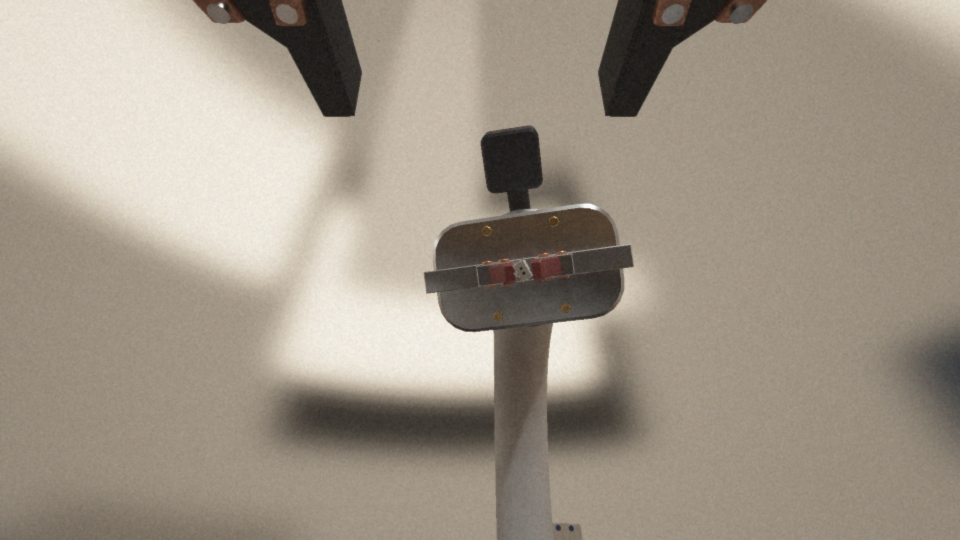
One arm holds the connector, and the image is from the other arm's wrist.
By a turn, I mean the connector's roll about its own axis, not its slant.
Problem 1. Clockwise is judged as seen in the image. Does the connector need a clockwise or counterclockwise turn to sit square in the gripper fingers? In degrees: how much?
22.5 degrees clockwise

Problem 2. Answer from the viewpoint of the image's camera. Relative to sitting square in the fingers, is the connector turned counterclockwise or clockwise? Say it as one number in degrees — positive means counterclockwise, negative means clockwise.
22.5

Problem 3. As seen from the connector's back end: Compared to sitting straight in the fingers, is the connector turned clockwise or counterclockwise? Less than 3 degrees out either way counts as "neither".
Clockwise

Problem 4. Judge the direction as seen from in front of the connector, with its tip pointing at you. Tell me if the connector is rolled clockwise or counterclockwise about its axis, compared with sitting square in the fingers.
Counterclockwise
